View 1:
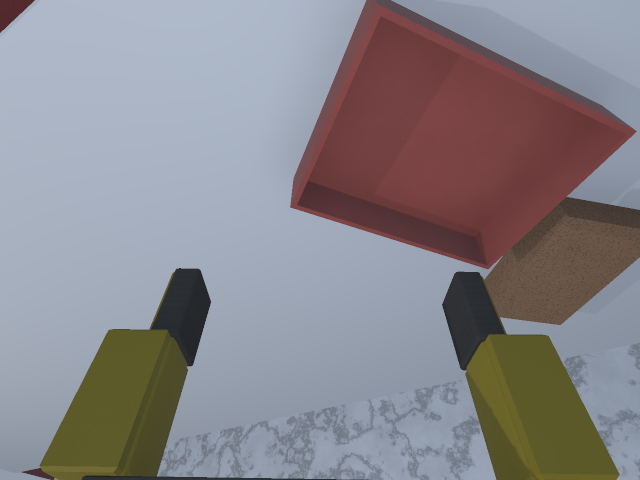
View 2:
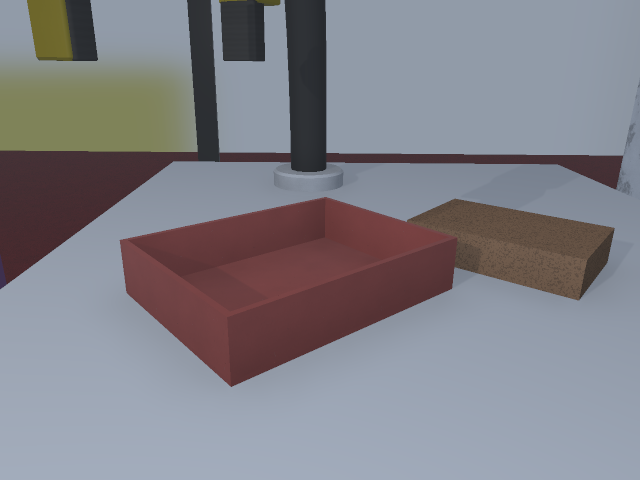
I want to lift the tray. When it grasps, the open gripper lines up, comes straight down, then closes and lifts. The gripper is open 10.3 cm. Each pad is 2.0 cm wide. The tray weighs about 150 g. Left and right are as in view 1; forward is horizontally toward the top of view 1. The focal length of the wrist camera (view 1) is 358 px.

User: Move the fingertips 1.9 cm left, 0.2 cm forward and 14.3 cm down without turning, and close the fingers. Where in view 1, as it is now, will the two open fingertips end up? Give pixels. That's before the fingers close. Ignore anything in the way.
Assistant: [227, 127] and [371, 129]

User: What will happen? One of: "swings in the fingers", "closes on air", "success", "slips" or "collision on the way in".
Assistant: success
